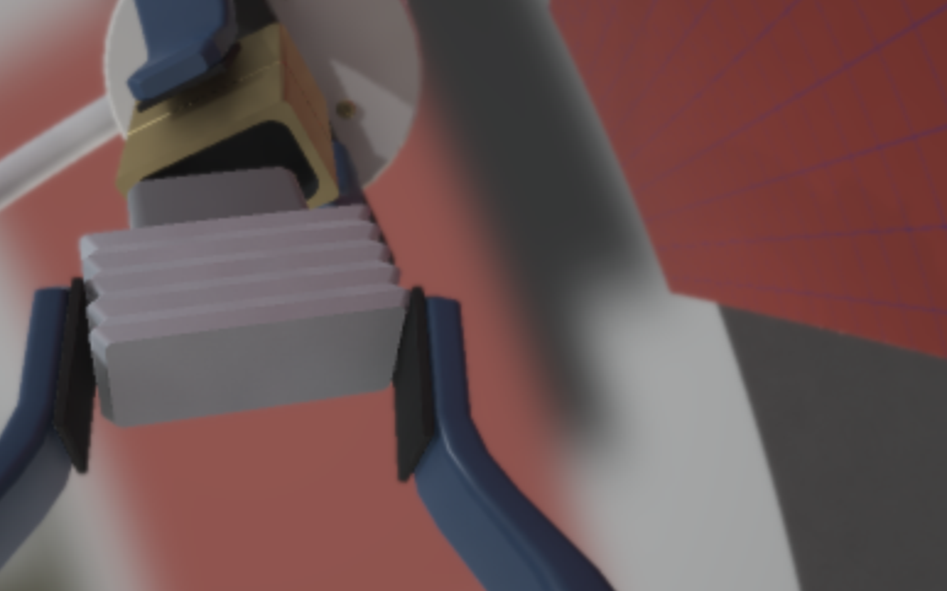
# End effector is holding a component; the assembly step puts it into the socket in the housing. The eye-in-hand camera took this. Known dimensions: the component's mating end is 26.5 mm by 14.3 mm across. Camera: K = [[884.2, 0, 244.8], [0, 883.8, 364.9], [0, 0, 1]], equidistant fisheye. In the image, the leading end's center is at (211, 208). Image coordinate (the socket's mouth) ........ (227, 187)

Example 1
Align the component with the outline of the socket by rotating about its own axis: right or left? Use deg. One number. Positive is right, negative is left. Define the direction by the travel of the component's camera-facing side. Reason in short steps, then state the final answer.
Across its leading end, its midline runs from (132, 217) to (287, 200)
Matched to the socket, that would run from (144, 246) to (280, 170)
So it's rolled about 29° right
So: -29
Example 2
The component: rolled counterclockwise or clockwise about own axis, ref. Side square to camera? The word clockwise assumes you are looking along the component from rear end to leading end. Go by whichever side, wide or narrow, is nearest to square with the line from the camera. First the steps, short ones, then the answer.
Across its leading end, its midline runs from (132, 217) to (287, 200)
Square to the camera, that would run from (135, 230) to (286, 186)
So it's rolled about 13° clockwise
So: clockwise
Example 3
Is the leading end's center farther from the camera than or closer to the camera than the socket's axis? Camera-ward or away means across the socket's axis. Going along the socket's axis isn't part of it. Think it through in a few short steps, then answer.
Leading end at (211, 208), socket at (227, 187)
Gap along the axis ≈ 12.7 mm
Pushed straight in, it lands at (214, 167)
Its miss has a component of 19.8 px closer to the camera
Scale that way ≈ 4.9 px/mm
Offset = 19.8 / 4.9 = 4.0 mm
So: closer
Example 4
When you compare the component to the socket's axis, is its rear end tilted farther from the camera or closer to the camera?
farther
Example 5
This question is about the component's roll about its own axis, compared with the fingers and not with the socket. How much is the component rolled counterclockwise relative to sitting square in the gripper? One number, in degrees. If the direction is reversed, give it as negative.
0
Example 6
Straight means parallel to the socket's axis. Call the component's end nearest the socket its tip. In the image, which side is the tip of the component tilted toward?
Left
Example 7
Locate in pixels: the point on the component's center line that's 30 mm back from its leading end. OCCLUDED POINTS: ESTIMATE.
(249, 341)
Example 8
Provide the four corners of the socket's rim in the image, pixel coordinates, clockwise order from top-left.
(127, 184), (280, 113), (326, 192), (179, 255)
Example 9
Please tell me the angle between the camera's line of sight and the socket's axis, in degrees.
33°
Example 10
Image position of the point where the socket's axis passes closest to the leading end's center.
(225, 229)
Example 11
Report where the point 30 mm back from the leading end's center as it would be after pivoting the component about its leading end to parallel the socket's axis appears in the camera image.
(202, 335)
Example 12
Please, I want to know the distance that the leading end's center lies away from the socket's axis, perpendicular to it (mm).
4.7 mm
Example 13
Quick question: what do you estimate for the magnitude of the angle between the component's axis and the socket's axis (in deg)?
13°
